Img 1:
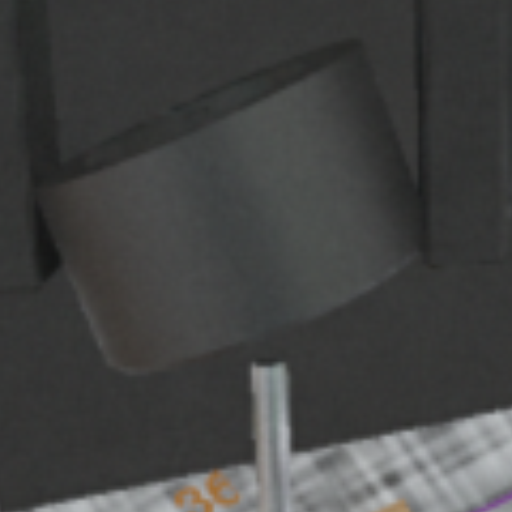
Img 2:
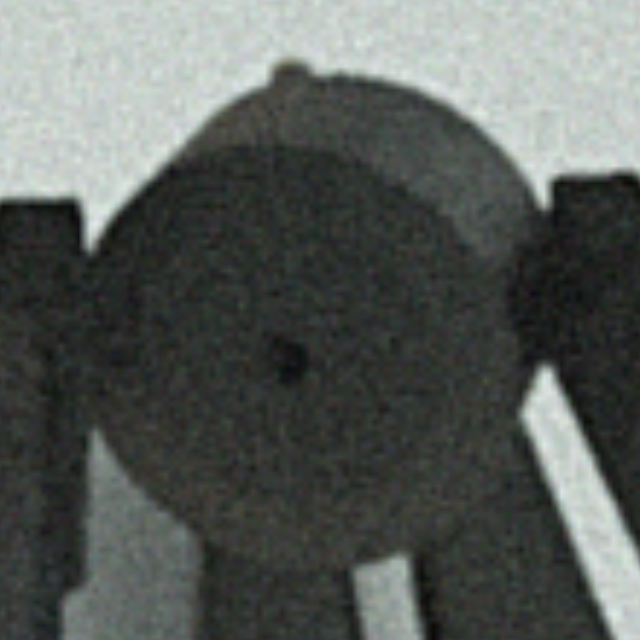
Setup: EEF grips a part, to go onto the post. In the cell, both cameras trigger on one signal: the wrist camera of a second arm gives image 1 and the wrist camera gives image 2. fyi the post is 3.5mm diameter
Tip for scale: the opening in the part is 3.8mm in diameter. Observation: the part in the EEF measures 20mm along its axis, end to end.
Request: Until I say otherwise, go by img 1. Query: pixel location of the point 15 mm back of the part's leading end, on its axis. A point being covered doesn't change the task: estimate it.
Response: [210, 161]
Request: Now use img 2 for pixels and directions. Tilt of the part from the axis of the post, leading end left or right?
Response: right
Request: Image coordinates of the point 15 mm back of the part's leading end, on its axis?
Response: [303, 337]
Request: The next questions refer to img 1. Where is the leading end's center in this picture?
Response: [266, 300]
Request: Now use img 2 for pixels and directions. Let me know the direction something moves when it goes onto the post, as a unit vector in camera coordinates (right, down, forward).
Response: [0.09, -0.27, 0.96]
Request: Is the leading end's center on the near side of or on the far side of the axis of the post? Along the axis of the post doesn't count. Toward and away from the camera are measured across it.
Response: near side
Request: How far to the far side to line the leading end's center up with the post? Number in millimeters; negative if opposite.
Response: 3.2
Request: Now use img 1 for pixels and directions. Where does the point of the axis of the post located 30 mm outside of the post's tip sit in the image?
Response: [255, 50]
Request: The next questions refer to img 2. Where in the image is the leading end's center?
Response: [350, 268]
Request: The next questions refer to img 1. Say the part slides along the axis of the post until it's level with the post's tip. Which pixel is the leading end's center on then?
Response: [269, 354]
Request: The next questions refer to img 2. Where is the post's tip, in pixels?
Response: [346, 283]
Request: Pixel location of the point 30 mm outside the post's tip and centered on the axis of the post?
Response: [383, 420]
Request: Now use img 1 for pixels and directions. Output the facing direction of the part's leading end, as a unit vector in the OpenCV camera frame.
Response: [0.41, 0.87, 0.27]
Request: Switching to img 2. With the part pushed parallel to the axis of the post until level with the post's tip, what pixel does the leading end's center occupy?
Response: [344, 247]
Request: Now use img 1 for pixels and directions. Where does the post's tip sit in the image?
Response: [268, 362]
